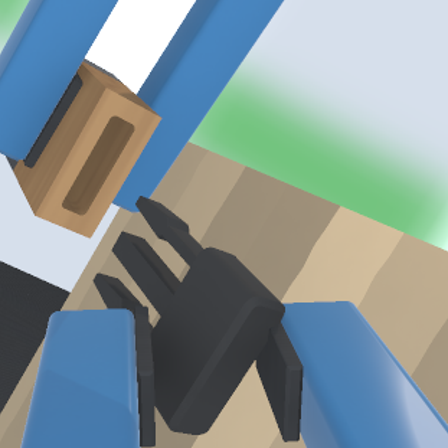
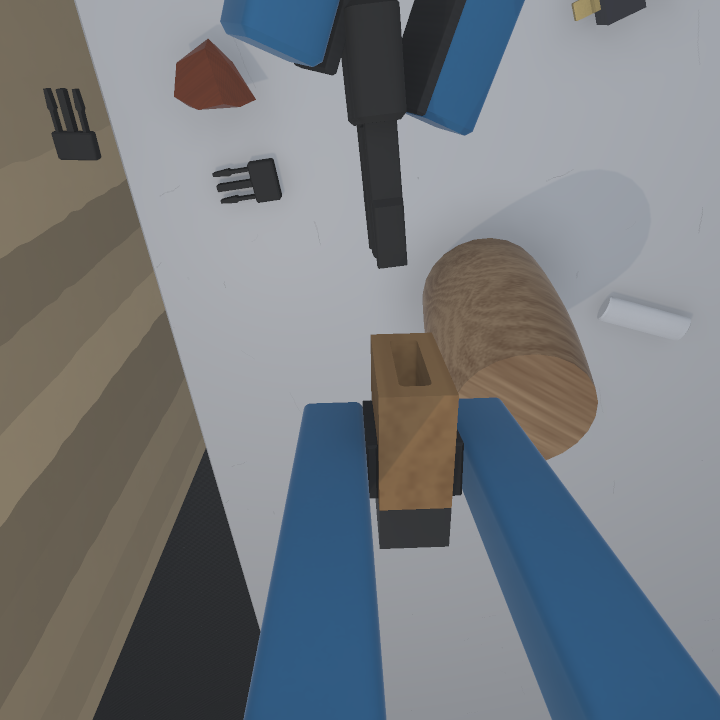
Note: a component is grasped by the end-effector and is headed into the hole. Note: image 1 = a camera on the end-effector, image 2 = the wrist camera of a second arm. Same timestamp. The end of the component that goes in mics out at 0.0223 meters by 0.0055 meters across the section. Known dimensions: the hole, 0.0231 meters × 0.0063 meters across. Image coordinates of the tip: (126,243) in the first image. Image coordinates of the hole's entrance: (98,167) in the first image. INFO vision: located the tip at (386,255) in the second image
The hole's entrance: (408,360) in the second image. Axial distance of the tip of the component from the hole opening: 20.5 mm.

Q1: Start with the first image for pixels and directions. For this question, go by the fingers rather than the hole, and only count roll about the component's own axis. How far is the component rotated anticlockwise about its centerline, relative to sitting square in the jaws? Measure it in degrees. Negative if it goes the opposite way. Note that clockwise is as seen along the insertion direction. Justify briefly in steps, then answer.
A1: Across its tip, its midline runs from (103,284) to (151,199)
Square in the fingers, that would run from (128,284) to (125,198)
So it's rolled about 32° clockwise
Final answer: -32
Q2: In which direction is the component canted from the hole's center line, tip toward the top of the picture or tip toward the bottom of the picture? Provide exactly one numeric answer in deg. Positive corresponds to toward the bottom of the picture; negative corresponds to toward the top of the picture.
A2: -3
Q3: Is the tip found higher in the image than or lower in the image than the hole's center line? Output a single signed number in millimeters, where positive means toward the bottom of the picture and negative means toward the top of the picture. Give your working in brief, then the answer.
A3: Tip at (126,243), hole at (98,167)
Gap along the axis ≈ 20.5 mm
Pushed straight in, it lands at (98,200)
Its miss has a component of 33.7 px toward the bottom of the picture
Scale that way ≈ 4.22 px/mm
Offset = 33.7 / 4.22 = 8.0 mm
Final answer: 8.0
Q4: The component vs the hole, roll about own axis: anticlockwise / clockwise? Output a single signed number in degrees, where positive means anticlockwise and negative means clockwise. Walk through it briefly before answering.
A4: Across its tip, its midline runs from (103,284) to (151,199)
Matched to the hole, that would run from (101,284) to (153,200)
So it's rolled about 2° anticlockwise
Final answer: 2
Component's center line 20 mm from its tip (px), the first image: (170,297)
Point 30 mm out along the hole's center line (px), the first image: (143,227)
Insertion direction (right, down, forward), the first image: [-0.32, -0.47, 0.82]
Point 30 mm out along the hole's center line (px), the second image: (411,211)
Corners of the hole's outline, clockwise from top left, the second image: (389,340), (416,339), (432,385), (399,386)
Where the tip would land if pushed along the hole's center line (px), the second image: (386,348)
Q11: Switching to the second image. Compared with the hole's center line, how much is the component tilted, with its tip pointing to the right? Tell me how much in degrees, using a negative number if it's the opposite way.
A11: 5
